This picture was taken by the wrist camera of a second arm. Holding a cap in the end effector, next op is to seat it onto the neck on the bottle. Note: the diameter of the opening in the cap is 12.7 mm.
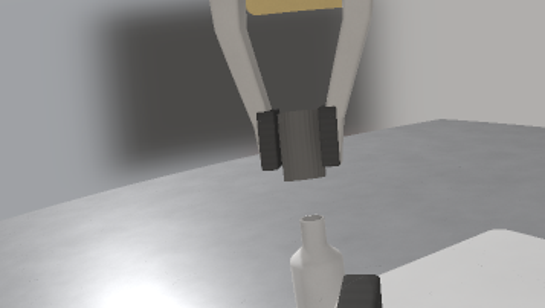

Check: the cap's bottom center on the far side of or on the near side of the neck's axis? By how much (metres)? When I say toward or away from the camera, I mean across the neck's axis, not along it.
Hard to tell from this view: probably between 0.0030 m to the near side and 0.0070 m to the far side. A closer look or another angle would help.

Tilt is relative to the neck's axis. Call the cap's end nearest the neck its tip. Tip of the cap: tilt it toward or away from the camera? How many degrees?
Away, 9°

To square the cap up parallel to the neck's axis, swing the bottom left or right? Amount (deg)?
1° left

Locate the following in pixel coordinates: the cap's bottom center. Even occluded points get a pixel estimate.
[305, 178]

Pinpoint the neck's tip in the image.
[312, 218]

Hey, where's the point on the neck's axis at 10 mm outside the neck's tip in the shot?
[309, 195]

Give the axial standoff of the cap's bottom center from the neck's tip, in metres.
0.0176

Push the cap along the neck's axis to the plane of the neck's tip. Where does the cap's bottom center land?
[309, 218]

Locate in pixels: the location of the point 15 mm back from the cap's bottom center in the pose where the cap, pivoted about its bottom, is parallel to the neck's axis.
[302, 143]

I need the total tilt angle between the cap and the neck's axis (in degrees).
9
